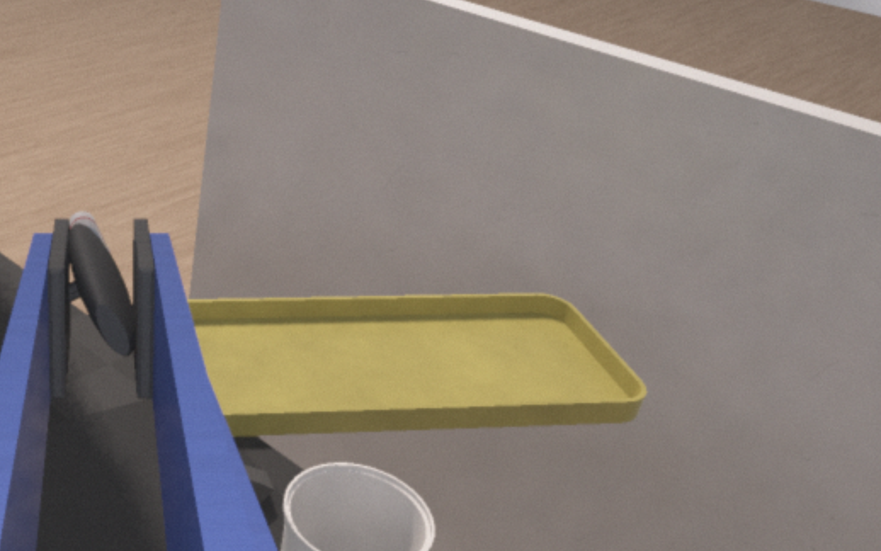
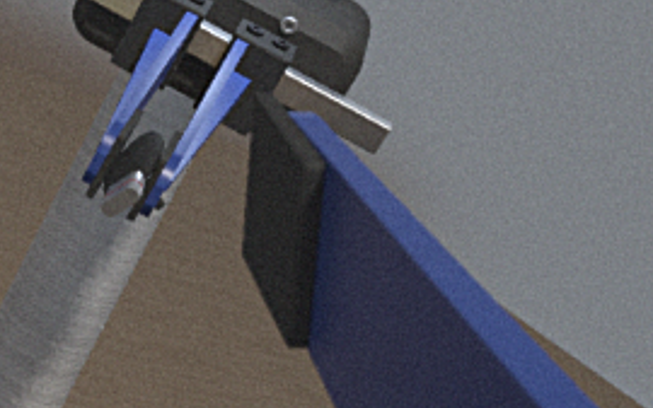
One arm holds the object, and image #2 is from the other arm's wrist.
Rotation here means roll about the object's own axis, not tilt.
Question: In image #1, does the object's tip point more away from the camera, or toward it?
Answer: away
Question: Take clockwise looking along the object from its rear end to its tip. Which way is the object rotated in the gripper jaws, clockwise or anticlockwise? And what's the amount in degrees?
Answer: anticlockwise, 25.4°
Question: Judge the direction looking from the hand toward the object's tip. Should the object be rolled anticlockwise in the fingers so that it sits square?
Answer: no
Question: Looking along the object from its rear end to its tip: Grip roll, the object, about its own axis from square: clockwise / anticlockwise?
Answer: anticlockwise
